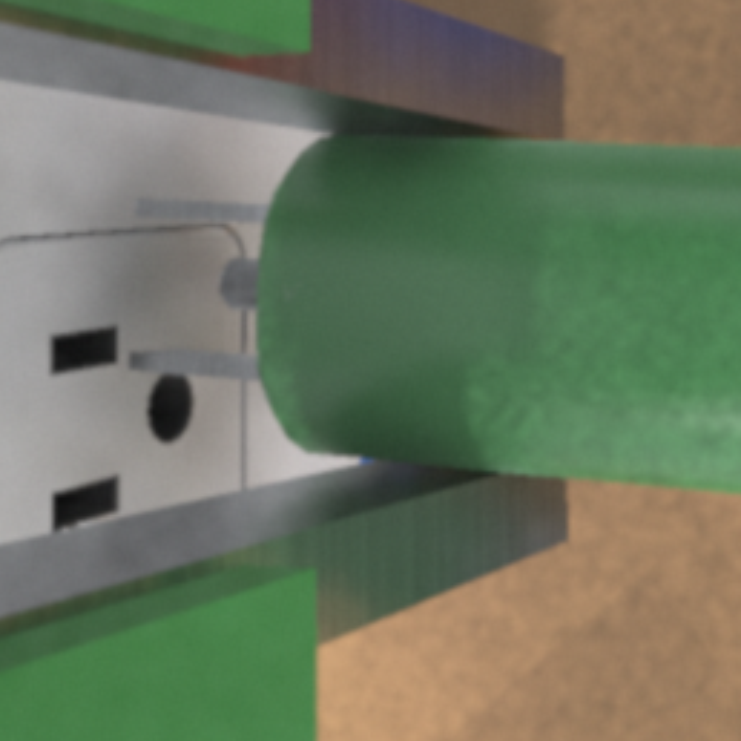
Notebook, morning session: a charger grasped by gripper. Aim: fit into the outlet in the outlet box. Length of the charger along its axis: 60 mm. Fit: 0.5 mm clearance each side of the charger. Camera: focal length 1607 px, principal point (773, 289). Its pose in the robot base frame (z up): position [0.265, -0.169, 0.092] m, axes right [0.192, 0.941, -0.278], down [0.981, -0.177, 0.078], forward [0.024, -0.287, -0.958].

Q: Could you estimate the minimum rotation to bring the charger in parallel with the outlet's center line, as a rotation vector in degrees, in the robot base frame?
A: [0, 0, 0]
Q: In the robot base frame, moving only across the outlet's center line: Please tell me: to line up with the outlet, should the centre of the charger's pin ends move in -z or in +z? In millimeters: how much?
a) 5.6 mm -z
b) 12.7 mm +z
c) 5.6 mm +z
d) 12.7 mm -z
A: c
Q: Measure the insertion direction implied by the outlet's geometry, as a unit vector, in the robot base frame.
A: [-0.23, -0.97, 0.00]
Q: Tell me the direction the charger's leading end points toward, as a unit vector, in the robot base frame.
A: [-0.23, -0.97, 0.00]
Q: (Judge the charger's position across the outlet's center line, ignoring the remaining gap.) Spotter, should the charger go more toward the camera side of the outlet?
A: Yes
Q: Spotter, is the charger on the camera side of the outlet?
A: No
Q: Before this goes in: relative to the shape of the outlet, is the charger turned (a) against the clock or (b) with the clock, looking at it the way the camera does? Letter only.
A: b
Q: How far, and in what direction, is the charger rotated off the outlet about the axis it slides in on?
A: 4 degrees clockwise
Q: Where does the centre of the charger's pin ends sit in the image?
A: (191, 283)
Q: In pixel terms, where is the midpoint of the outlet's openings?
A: (126, 416)
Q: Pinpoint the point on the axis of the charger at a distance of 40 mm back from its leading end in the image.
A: (618, 310)
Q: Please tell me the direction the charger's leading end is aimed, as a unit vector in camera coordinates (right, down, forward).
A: [-0.96, -0.06, 0.27]
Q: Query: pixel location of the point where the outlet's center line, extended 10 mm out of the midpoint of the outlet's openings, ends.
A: (228, 426)
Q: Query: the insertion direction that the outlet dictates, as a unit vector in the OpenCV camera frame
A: [-0.96, -0.06, 0.27]
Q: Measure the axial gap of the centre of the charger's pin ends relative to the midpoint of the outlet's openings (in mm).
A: 2.3 mm
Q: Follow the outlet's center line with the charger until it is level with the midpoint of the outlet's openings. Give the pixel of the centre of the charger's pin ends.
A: (168, 282)
